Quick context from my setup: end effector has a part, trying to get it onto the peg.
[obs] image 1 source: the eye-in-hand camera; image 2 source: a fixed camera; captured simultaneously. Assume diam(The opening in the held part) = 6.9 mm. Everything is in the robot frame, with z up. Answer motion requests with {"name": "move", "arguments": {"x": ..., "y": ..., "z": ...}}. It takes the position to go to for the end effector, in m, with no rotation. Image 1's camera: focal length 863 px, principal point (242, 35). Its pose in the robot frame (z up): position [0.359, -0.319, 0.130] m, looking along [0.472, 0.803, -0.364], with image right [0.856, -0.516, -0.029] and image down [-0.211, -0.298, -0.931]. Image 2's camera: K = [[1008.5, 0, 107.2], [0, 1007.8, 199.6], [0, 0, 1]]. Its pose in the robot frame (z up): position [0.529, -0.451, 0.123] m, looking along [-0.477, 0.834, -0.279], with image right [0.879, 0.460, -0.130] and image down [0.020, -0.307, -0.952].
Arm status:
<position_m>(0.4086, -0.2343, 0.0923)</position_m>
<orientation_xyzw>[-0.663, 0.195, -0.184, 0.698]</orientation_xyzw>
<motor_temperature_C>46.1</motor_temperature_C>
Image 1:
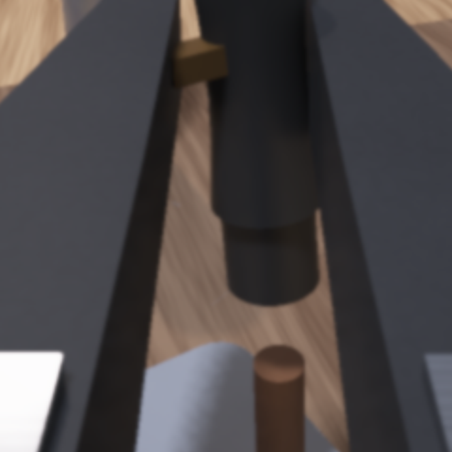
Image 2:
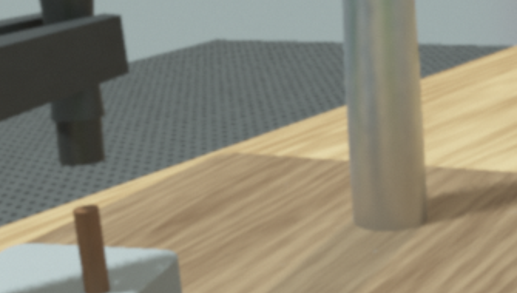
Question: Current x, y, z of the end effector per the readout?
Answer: (0.4086, -0.2343, 0.0923)
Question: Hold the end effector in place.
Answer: {"name": "move", "arguments": {"x": 0.4086, "y": -0.2343, "z": 0.0923}}
